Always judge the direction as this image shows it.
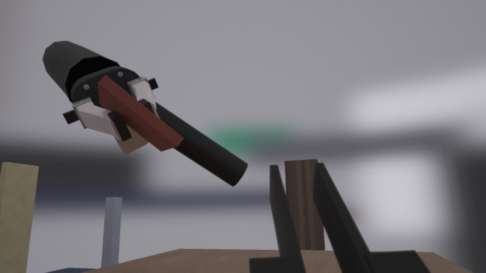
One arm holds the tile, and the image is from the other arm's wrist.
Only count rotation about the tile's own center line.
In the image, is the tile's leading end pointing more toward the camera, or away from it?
toward

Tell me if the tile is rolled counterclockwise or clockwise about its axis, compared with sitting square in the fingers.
counterclockwise

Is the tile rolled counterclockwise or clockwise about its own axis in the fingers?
counterclockwise
